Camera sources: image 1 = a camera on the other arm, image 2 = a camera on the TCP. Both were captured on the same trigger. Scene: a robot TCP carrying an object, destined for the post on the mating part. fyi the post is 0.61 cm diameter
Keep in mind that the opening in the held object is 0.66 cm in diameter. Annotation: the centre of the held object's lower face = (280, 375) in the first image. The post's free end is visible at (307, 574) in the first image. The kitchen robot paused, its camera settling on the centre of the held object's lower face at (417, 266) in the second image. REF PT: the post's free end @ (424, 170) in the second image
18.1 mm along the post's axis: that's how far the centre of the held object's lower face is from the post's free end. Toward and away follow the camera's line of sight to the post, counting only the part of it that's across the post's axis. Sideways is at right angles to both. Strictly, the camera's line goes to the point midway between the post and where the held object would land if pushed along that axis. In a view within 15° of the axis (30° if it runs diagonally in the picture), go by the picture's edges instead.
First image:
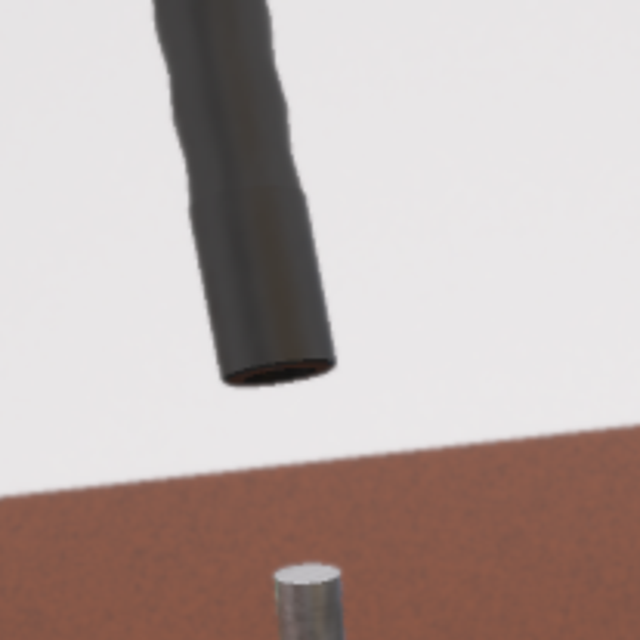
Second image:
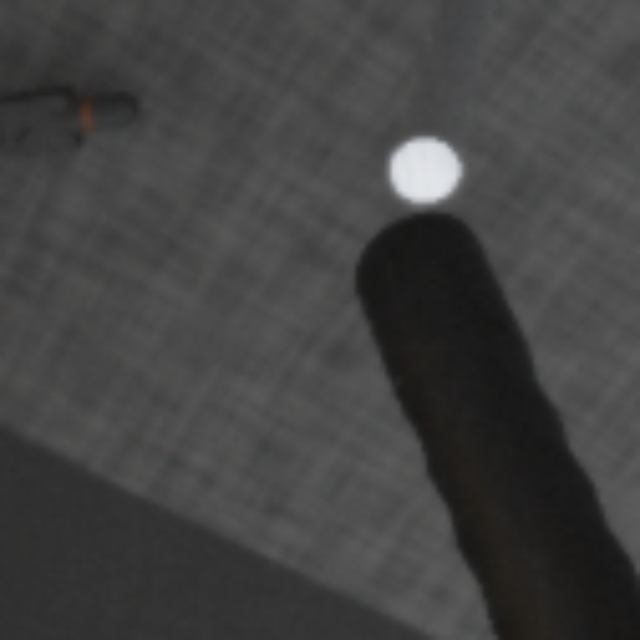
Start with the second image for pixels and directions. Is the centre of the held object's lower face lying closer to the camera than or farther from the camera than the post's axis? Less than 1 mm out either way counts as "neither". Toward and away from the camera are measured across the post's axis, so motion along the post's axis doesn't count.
neither

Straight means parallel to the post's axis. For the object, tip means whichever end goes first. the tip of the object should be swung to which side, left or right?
right

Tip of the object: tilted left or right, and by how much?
Left by 20°

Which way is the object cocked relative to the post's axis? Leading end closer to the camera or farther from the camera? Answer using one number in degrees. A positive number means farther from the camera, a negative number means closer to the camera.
-3

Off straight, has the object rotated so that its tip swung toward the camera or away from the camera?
Toward the camera
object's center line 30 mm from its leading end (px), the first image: (214, 28)
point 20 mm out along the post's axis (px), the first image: (290, 354)
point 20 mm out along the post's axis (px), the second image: (399, 282)
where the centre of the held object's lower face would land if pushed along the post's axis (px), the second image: (438, 166)
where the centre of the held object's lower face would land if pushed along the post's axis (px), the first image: (295, 572)
